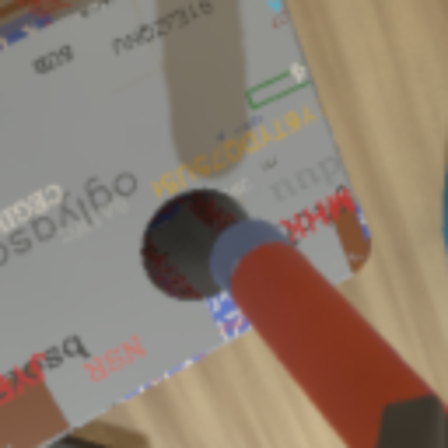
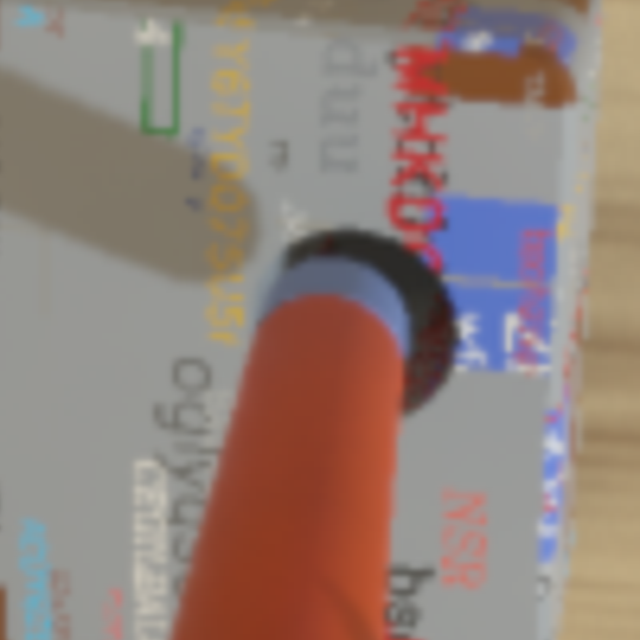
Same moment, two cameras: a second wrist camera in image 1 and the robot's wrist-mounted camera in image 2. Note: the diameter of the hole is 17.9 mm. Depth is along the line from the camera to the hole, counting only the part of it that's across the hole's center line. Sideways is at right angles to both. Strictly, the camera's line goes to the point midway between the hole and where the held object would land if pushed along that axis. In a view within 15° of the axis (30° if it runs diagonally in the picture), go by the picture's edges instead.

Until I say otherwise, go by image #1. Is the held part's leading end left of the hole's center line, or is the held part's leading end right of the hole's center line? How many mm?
Right, 4.1 mm
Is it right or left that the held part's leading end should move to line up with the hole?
Left
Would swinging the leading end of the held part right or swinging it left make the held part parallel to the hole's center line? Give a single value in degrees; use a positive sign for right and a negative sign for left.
1
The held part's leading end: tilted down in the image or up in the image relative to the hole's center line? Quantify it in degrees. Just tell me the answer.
Up, 7°
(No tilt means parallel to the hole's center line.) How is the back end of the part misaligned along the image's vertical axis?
Tilted down
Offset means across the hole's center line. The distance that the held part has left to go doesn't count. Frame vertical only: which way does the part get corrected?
Toward the bottom
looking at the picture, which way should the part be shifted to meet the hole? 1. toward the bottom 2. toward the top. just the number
1
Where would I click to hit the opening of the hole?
(198, 245)
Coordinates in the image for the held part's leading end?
(246, 253)
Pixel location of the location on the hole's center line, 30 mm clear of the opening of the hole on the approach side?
(266, 315)
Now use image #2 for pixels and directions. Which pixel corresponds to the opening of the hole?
(353, 328)
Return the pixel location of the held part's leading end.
(333, 322)
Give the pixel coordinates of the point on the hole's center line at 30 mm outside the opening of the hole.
(281, 470)
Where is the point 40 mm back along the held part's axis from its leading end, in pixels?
(292, 555)
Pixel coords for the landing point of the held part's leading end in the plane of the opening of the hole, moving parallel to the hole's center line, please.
(356, 280)
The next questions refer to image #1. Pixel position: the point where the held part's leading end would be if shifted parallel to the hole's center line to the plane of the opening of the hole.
(223, 232)
